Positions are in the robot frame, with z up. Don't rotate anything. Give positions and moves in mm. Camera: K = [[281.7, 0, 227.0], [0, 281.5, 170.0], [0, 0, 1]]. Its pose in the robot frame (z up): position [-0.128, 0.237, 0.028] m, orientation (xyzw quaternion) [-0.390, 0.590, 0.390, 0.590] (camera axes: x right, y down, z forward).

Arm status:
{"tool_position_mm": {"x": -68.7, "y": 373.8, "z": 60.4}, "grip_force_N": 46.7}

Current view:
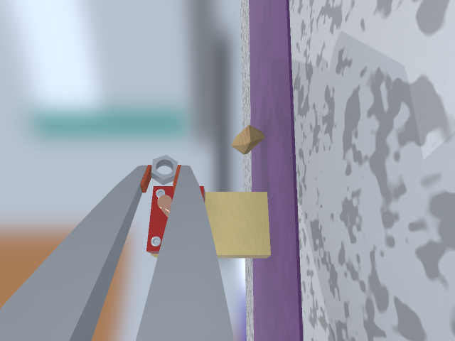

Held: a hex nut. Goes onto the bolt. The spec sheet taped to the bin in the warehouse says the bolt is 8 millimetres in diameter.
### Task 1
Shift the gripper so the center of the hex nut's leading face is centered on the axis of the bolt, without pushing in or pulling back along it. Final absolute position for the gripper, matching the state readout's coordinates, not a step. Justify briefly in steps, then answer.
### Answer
Now at {"x": -68.7, "y": 373.8, "z": 60.4}
Move by {"x": -14.1, "y": 0.0, "z": -0.1}
x: -68.7 - 14.1 = -82.8
y: 373.8 + 0.0 = 373.8
z: 60.4 - 0.1 = 60.3
So: {"x": -82.8, "y": 373.8, "z": 60.3}
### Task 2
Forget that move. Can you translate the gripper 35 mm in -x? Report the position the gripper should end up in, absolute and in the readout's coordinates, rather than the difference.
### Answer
{"x": -103.7, "y": 373.8, "z": 60.4}
